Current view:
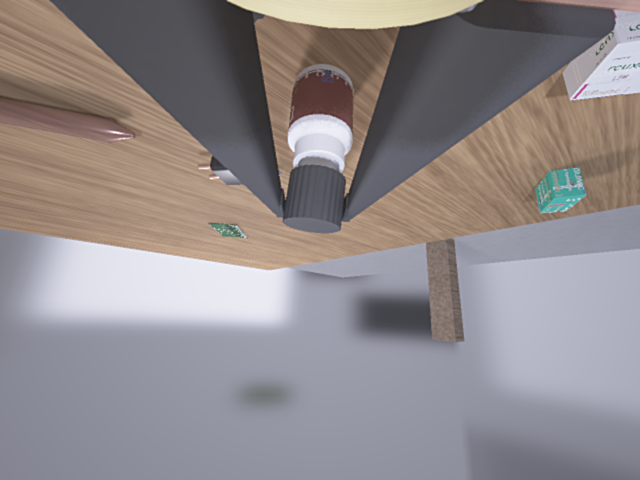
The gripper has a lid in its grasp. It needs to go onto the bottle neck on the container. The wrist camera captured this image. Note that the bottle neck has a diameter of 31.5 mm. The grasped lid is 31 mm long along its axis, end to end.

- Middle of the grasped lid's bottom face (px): (318, 178)
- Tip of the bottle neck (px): (318, 166)
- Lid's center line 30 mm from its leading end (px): (311, 224)
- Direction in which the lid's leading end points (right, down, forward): [0.12, -0.97, 0.19]
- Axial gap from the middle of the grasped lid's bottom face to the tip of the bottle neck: 4.9 mm
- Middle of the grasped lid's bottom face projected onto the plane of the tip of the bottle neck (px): (318, 171)
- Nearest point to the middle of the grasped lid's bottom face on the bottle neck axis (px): (318, 173)

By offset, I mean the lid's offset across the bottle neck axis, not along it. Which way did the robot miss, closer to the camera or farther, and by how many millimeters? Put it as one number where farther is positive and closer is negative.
+5.5 mm

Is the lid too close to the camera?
No.

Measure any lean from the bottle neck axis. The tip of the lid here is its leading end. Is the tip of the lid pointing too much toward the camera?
Yes

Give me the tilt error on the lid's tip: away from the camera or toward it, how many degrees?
Toward the camera, 5°
